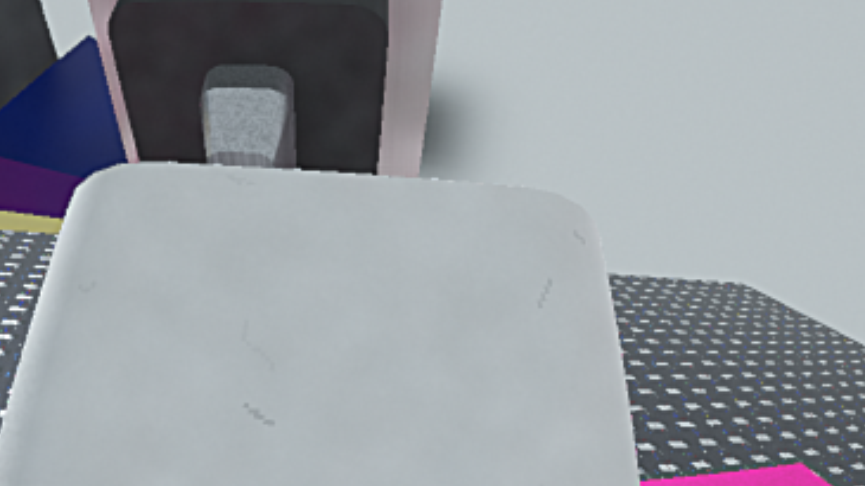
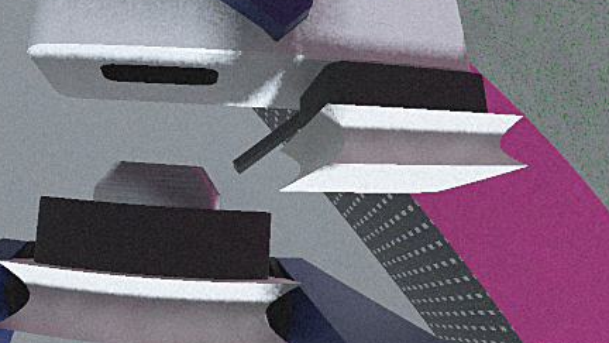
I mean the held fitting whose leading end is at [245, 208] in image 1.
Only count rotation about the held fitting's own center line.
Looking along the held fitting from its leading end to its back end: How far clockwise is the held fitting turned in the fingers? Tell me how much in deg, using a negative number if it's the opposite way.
2
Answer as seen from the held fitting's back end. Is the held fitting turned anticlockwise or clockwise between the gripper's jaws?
anticlockwise
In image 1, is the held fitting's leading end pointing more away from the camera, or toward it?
toward
